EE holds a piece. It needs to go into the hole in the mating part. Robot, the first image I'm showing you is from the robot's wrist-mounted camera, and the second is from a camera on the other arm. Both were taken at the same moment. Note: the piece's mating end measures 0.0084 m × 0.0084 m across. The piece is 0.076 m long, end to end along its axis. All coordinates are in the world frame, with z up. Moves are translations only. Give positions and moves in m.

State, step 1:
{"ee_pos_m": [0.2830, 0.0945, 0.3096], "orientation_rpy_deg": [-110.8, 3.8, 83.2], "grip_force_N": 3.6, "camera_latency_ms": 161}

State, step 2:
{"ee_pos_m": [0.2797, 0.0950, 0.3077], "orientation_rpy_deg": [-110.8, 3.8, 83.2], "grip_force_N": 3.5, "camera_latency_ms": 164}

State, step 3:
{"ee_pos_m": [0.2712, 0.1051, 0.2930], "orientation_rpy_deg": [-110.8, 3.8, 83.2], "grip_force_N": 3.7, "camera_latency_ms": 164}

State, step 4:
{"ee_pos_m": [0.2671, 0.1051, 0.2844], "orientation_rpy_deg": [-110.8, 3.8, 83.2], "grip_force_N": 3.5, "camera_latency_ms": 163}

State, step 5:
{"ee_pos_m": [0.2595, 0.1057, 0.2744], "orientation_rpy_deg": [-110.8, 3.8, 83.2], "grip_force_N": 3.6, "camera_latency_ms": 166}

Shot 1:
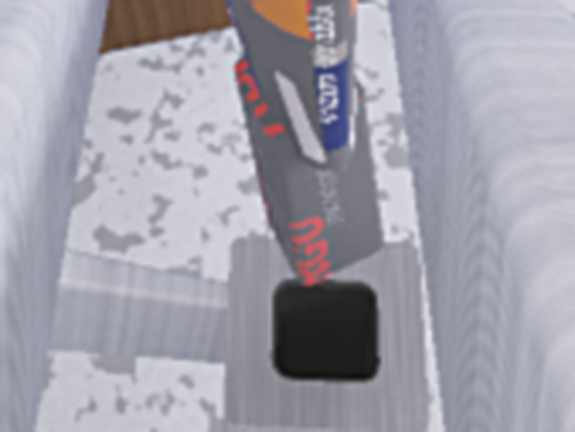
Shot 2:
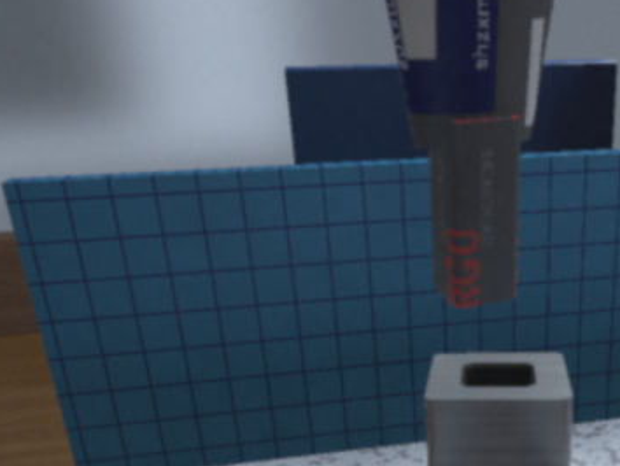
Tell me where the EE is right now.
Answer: [0.2595, 0.1057, 0.2744]
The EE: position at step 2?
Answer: [0.2797, 0.0950, 0.3077]
